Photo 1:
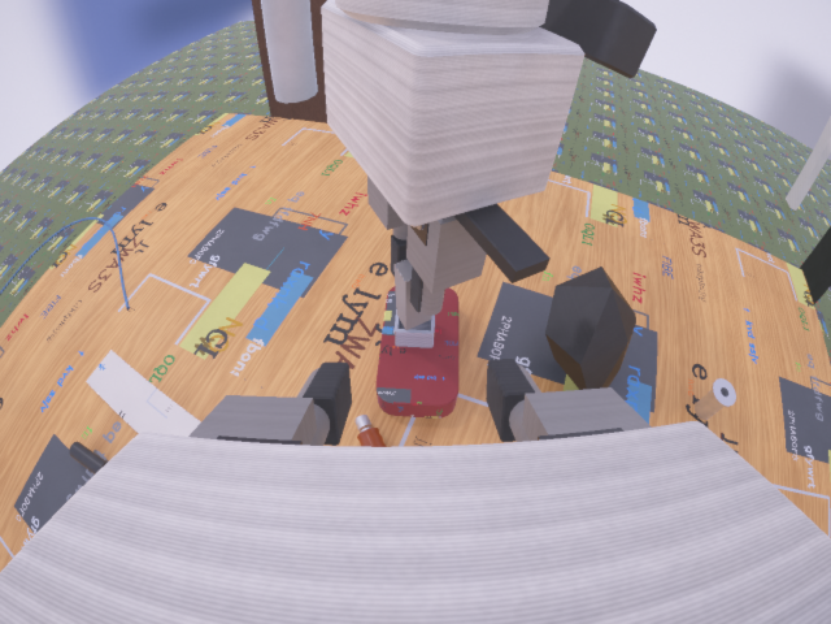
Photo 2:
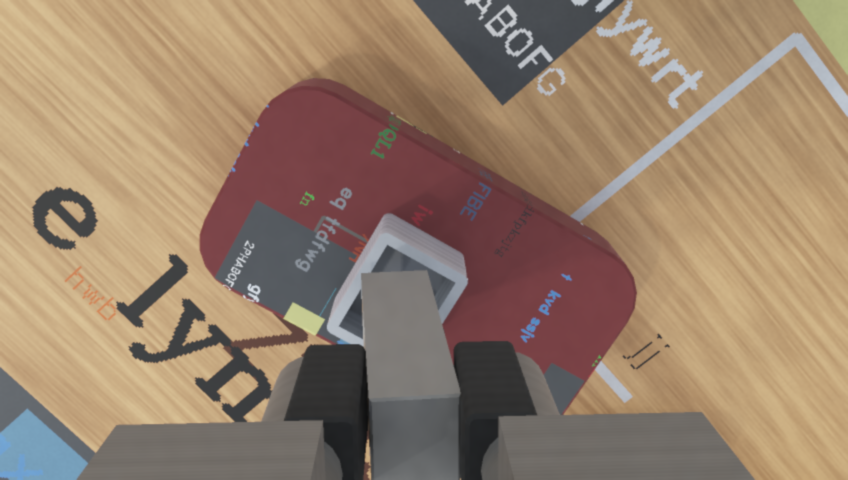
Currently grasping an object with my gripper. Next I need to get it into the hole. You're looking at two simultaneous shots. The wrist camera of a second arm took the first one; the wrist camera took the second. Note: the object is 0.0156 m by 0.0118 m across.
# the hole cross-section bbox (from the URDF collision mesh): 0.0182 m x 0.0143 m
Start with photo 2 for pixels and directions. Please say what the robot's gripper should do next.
Tilt the object's tail end 5° left and 2° to the near side, pivoting on its tip. Roll it 31° clockwise, as seen from its tail end. Then slide it straight in.
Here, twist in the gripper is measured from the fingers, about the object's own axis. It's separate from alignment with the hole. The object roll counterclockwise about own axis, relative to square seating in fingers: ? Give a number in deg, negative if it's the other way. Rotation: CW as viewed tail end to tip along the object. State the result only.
0
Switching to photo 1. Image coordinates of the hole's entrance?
[415, 319]
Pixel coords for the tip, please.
[414, 316]
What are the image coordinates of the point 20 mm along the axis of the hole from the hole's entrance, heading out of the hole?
[415, 296]
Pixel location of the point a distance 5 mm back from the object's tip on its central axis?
[414, 312]
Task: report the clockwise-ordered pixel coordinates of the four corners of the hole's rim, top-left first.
[399, 308], [431, 309], [430, 330], [397, 328]
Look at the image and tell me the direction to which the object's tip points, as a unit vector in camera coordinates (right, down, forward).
[-0.03, 0.52, 0.85]
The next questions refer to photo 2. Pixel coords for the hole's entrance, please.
[396, 304]
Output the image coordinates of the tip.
[394, 311]
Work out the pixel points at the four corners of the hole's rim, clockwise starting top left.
[387, 244], [455, 282], [405, 362], [338, 326]
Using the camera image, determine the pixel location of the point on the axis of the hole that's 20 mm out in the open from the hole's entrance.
[393, 348]
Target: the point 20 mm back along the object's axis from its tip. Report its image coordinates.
[402, 361]
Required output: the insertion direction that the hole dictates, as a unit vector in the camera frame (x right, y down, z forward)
[0.00, -0.27, 0.96]
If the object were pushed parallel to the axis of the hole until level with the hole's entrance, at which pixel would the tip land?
[395, 307]
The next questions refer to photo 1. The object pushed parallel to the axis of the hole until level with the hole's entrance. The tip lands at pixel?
[414, 319]
